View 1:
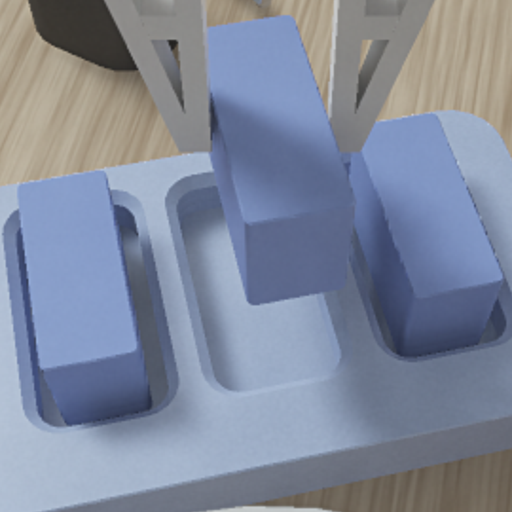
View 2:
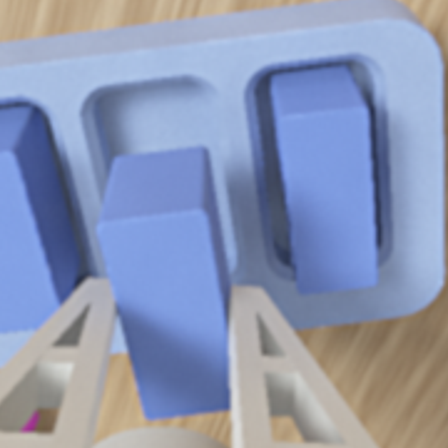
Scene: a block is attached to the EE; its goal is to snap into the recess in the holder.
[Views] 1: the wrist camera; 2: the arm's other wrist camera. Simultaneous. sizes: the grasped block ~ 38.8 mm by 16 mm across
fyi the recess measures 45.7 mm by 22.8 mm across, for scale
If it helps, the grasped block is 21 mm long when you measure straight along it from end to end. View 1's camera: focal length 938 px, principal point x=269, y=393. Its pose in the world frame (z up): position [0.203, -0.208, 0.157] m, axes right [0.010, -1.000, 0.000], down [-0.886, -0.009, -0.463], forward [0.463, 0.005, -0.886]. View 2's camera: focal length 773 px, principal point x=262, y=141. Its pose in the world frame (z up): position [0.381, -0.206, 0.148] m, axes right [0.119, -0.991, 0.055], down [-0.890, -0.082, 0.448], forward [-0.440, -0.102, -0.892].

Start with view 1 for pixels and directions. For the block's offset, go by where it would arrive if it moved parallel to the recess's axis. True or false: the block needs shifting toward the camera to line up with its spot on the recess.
True
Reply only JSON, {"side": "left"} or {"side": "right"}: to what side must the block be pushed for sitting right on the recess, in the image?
{"side": "left"}
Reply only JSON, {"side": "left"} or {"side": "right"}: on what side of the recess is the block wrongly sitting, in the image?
{"side": "right"}
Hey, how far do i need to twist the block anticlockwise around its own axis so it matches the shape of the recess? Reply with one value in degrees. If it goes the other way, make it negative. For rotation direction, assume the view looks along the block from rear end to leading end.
0
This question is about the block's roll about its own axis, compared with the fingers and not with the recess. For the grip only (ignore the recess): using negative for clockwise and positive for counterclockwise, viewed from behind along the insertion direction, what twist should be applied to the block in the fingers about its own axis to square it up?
-13°
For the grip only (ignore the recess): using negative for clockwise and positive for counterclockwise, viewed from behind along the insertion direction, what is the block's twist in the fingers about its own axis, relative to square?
13°
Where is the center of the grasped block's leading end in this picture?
x=270, y=202
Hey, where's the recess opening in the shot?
x=254, y=271
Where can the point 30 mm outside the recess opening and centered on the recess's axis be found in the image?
x=251, y=158
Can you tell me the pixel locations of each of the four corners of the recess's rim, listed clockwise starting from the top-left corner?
x=171, y=186, x=286, y=166, x=347, y=365, x=218, y=391
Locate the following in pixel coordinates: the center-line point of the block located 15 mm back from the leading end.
x=270, y=138
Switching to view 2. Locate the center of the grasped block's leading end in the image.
x=179, y=247
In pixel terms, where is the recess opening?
x=168, y=195
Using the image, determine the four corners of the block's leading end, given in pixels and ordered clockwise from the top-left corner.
x=112, y=156, x=208, y=143, x=238, y=326, x=153, y=337
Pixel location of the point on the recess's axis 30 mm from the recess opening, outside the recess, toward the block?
x=158, y=289
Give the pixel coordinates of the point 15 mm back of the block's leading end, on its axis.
x=175, y=300
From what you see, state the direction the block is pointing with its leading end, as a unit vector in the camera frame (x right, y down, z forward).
[-0.06, -0.45, 0.89]
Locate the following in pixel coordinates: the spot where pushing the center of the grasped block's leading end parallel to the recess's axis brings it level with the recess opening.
x=183, y=193
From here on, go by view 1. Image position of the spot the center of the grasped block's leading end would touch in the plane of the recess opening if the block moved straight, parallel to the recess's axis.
x=270, y=268
